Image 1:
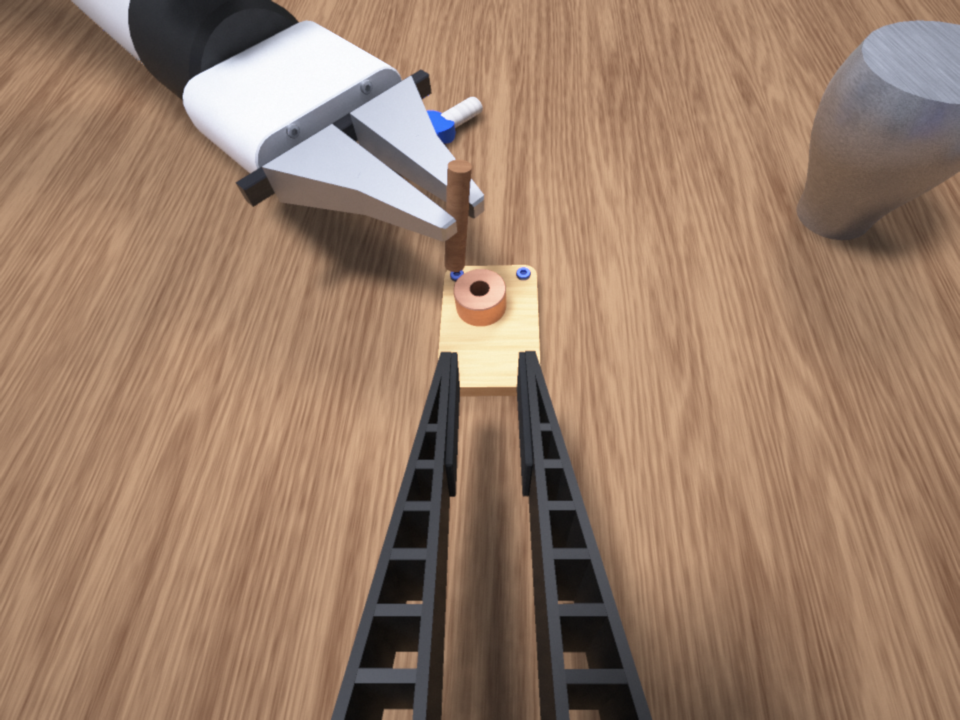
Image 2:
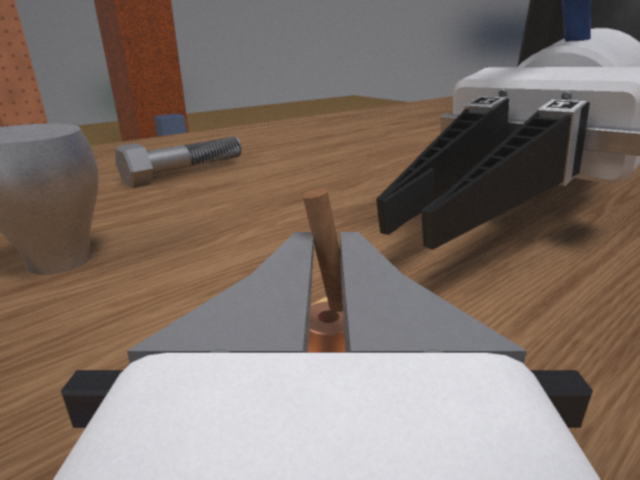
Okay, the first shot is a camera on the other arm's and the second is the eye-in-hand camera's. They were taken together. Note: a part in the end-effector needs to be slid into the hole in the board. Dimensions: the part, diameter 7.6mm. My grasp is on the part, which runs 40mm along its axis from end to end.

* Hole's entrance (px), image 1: (479, 288)
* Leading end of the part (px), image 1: (454, 265)
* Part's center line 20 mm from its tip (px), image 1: (456, 220)
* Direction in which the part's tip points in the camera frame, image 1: [-0.08, 0.63, 0.78]
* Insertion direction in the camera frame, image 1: [0.06, 0.51, 0.86]
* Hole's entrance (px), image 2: (328, 316)
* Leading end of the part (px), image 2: (340, 305)
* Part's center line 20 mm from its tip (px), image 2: (328, 252)
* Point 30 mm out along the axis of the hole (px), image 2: (328, 241)
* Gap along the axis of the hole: 10.3 mm
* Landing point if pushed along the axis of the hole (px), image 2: (339, 330)
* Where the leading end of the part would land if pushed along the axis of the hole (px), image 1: (457, 283)
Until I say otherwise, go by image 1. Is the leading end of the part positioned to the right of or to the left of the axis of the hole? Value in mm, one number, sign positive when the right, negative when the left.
-8.2
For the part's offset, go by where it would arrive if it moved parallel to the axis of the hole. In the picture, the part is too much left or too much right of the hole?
Too much left
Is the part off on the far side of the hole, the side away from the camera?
Yes
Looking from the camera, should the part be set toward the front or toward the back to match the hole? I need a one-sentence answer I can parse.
It should be set toward the front.
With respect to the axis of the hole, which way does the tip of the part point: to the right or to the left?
Left
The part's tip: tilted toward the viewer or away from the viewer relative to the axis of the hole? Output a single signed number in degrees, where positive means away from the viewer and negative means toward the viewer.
-7.5
